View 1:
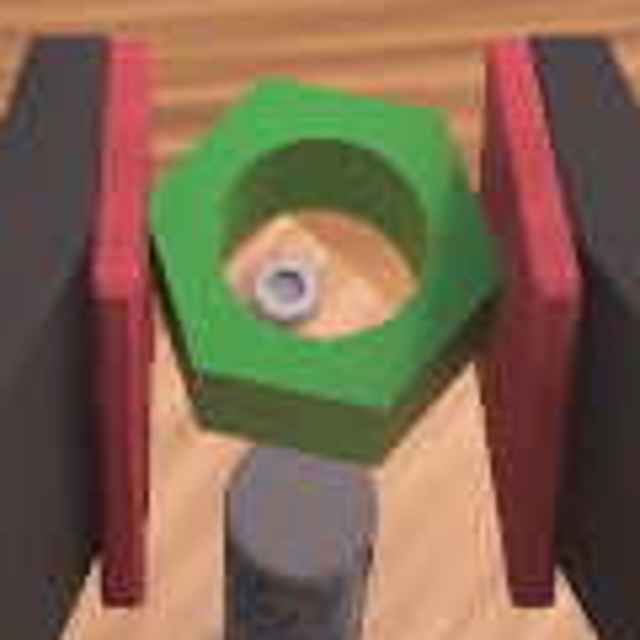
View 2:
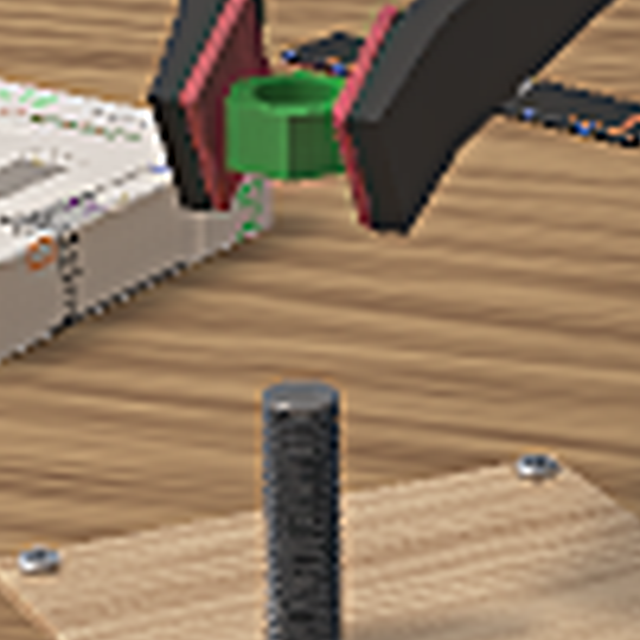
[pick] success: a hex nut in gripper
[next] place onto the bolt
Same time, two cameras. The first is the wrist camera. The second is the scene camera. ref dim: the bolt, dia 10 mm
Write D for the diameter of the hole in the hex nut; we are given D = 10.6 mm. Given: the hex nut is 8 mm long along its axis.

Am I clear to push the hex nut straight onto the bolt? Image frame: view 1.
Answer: Yes. It's lined up and straight, so slide it straight on.
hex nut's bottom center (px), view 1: [317, 303]
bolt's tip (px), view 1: [301, 502]
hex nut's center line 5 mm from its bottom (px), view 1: [320, 264]
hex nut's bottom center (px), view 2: [296, 159]
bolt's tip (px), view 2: [300, 393]
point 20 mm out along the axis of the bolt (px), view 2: [297, 242]
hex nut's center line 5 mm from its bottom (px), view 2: [296, 120]
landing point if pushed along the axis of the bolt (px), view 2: [300, 393]
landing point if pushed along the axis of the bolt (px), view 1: [302, 502]
